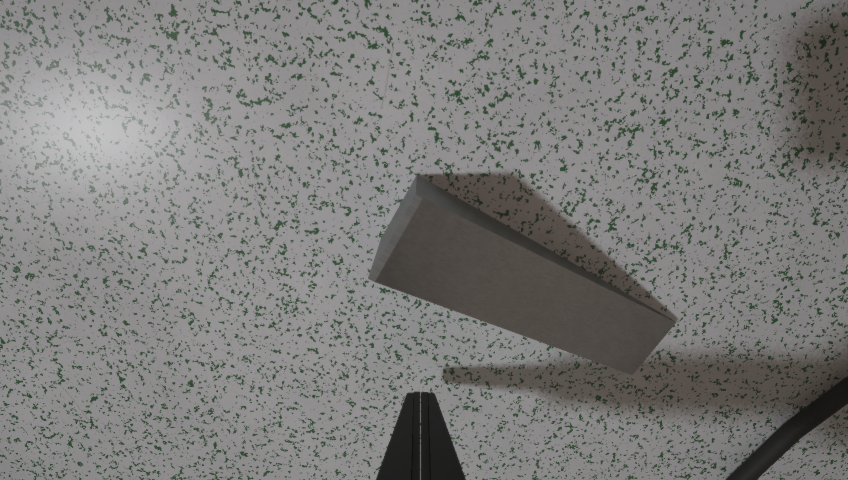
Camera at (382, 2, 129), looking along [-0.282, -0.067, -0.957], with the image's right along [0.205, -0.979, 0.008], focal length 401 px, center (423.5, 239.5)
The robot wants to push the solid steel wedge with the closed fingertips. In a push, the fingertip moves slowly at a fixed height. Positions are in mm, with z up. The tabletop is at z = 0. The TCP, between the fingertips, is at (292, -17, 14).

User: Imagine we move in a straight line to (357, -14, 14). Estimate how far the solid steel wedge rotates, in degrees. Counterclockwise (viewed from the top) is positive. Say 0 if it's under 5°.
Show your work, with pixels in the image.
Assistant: The push goes from (420, 399) to (455, 217).
In the image, it goes mostly up.
The center of mass is at (501, 273).
The push's line passes left of the center of mass.
Pushing up, left of the center of mass, turns it clockwise.
Answer: -26
